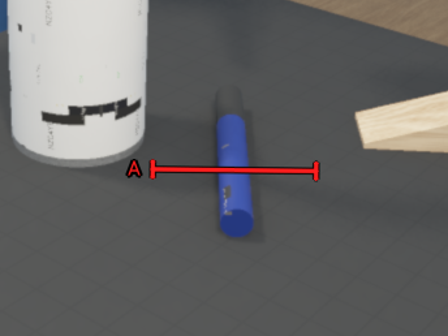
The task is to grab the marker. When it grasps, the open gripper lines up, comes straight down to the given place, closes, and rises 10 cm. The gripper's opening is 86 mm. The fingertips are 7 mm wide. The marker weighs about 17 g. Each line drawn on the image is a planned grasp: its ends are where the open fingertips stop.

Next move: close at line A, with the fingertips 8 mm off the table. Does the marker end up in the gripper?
Yes.
